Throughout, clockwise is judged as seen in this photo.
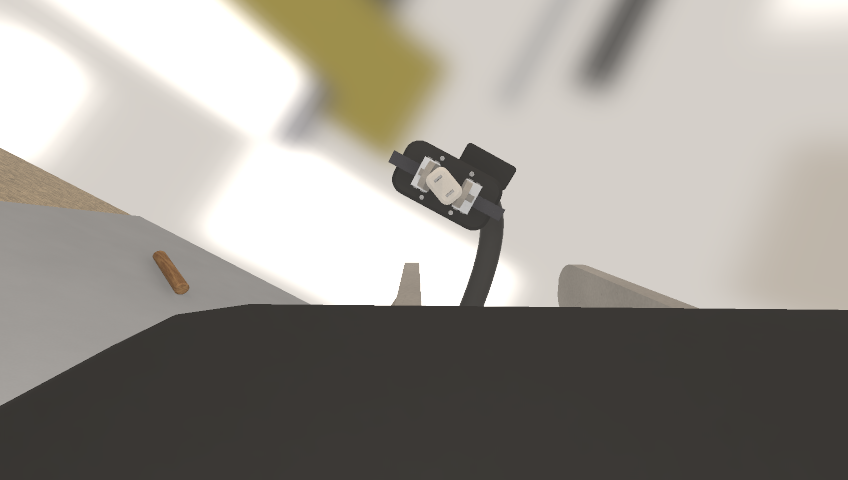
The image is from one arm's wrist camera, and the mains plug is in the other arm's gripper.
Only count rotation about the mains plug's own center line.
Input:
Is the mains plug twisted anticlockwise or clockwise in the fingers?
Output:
clockwise
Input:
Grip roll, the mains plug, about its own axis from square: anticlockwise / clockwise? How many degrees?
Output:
clockwise, 22 degrees
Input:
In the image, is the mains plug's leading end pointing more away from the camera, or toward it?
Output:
toward
